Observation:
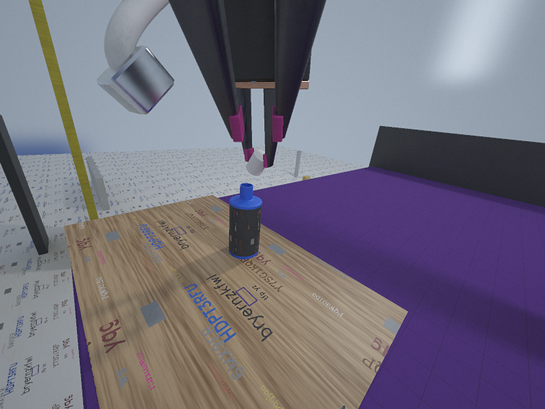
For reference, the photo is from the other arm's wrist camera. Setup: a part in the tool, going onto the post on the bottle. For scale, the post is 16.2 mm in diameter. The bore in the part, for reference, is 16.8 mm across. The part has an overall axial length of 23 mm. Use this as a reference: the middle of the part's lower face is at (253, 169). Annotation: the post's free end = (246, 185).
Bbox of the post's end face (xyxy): [240, 183, 253, 187]
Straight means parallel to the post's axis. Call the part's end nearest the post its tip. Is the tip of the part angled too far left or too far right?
Too far left
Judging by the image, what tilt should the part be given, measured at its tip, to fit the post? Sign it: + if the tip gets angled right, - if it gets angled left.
22°
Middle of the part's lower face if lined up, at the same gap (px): (247, 169)
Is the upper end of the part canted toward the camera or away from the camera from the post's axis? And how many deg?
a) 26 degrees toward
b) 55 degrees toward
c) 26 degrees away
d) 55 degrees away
a
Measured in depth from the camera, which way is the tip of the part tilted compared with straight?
Away from the camera
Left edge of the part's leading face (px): (245, 166)
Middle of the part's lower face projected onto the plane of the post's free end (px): (252, 184)
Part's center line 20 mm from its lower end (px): (260, 157)
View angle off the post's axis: 71 degrees
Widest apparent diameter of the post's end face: 13 px
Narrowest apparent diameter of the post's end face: 4 px
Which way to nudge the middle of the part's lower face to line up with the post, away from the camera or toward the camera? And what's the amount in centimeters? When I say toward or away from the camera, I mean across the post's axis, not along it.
Unclear from this view: somewhere between 0.9 cm toward and 0.8 cm away. A closer look or another angle would help.
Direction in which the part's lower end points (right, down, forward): [-0.48, 0.58, 0.66]
